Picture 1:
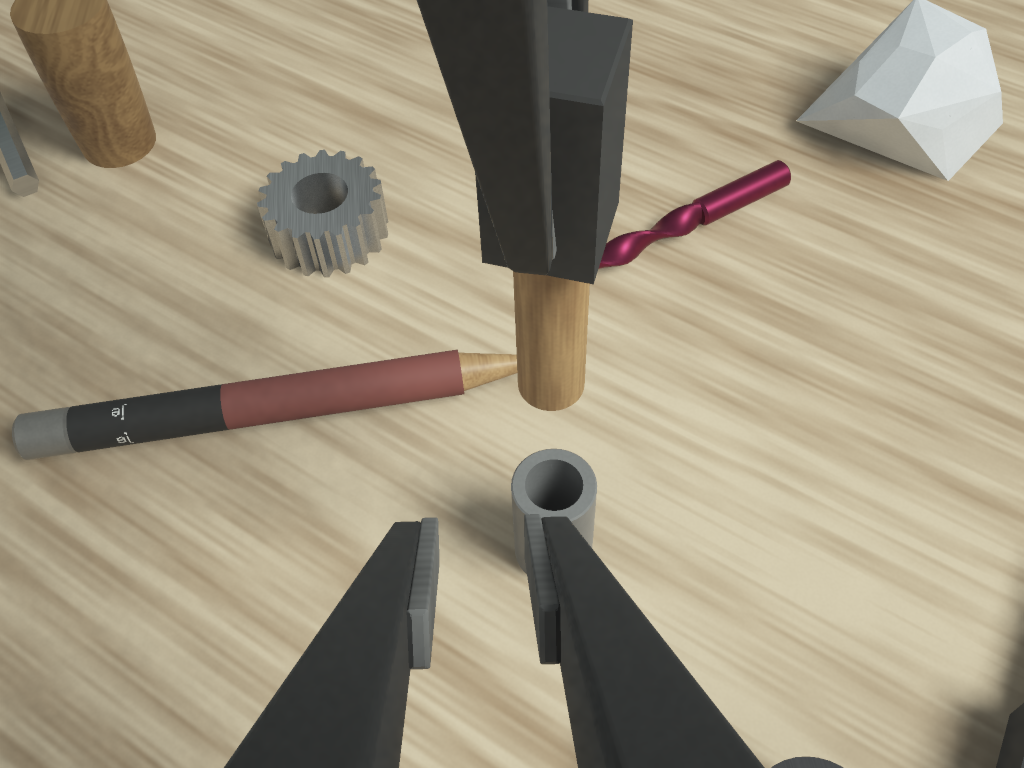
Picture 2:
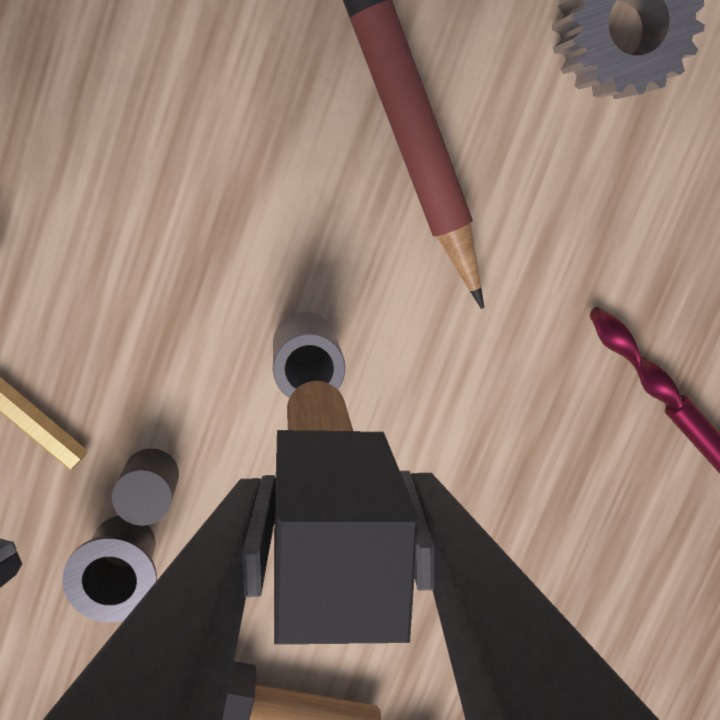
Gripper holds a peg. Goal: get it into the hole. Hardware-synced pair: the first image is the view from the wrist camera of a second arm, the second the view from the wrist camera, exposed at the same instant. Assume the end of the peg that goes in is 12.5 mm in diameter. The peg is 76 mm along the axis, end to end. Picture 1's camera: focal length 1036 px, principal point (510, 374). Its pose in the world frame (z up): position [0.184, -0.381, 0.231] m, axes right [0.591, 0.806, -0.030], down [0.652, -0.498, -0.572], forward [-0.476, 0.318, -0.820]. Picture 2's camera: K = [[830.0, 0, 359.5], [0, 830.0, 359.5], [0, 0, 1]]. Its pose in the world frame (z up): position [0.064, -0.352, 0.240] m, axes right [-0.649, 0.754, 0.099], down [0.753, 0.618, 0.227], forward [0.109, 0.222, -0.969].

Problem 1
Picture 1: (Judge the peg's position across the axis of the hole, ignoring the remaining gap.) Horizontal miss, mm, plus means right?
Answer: -0.7 mm
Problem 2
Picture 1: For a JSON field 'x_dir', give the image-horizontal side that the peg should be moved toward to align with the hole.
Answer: right
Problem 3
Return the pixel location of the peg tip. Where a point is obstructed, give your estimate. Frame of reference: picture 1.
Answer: (551, 385)
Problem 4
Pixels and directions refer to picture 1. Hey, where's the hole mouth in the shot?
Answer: (554, 484)
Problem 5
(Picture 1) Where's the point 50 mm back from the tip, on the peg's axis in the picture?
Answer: (551, 195)
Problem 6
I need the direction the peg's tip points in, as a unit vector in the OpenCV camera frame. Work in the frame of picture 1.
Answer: [0.03, 0.57, 0.82]
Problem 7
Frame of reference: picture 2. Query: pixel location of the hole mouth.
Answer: (309, 369)
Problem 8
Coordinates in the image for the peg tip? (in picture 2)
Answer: (316, 408)
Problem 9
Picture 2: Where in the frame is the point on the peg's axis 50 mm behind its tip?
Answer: (331, 500)
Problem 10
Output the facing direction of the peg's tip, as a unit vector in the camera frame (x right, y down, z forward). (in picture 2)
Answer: [-0.10, -0.23, 0.97]
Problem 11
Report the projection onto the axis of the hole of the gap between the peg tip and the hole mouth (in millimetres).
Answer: 38.4 mm
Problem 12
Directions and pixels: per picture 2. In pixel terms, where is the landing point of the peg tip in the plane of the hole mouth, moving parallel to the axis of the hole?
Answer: (309, 366)
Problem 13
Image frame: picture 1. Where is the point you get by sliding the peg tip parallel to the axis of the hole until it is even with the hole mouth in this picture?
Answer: (550, 484)
